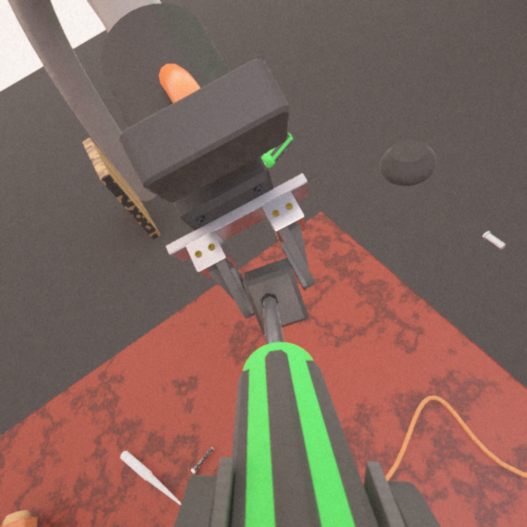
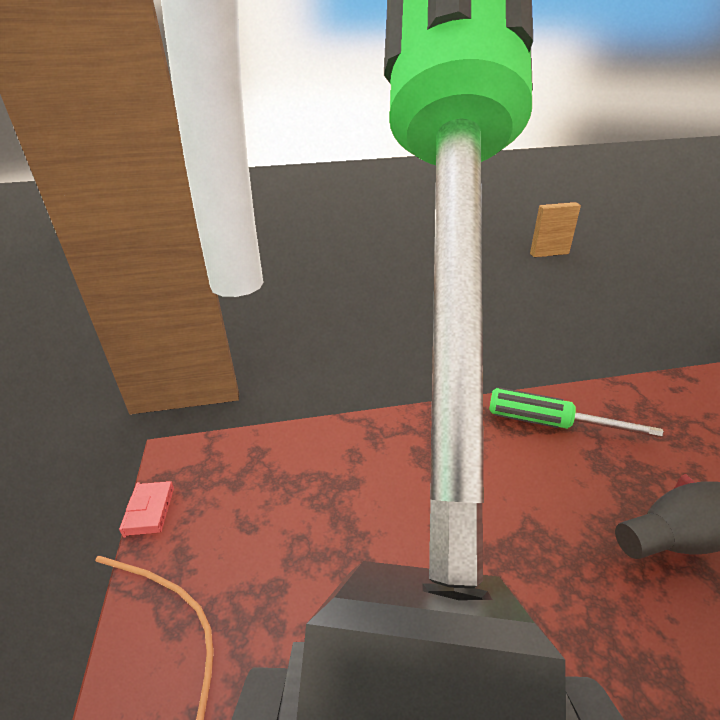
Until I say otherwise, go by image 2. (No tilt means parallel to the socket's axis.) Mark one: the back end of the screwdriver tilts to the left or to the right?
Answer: left

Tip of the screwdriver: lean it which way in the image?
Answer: Left

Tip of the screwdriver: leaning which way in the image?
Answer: Right
